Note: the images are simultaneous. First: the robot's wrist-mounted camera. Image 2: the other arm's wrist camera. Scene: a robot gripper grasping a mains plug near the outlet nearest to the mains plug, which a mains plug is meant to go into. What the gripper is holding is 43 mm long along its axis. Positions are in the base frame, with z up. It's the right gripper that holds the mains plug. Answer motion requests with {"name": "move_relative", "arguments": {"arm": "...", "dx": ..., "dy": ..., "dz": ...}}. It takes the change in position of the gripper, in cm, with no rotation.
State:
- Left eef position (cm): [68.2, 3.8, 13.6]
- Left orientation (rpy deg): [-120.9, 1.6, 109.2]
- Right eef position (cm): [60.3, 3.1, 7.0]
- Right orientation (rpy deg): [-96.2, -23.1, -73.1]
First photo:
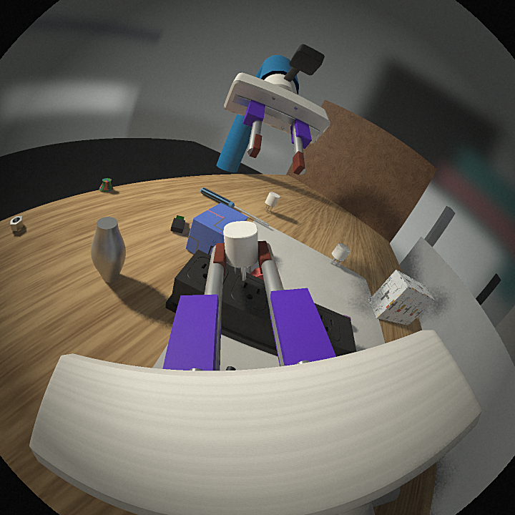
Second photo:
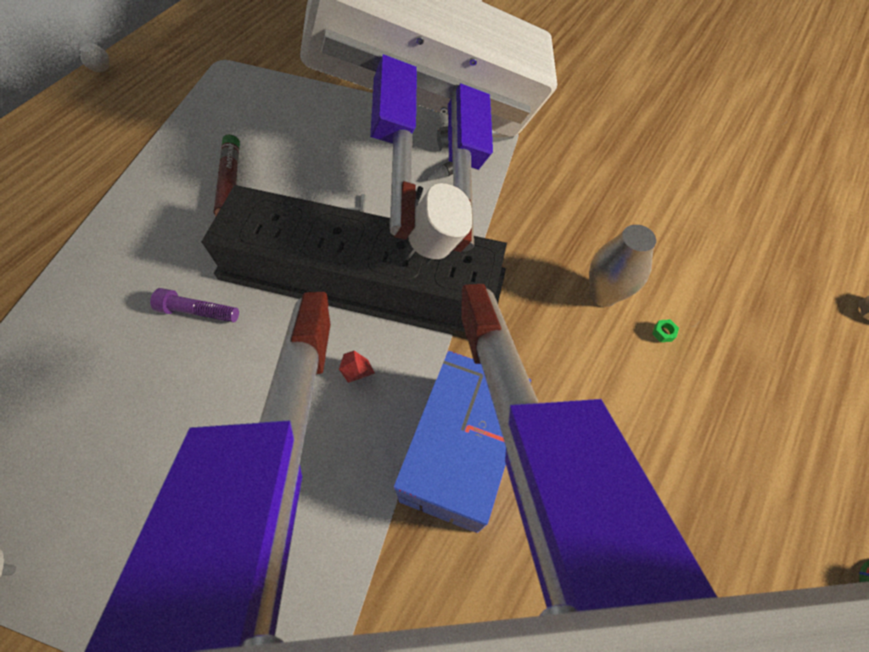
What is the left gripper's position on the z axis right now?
13.6
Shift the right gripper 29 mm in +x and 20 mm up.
{"name": "move_relative", "arguments": {"arm": "right", "dx": 2.9, "dy": 0.0, "dz": 2.0}}
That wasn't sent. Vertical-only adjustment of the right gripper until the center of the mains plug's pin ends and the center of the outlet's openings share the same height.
{"name": "move_relative", "arguments": {"arm": "right", "dx": 0.0, "dy": 0.0, "dz": -1.1}}
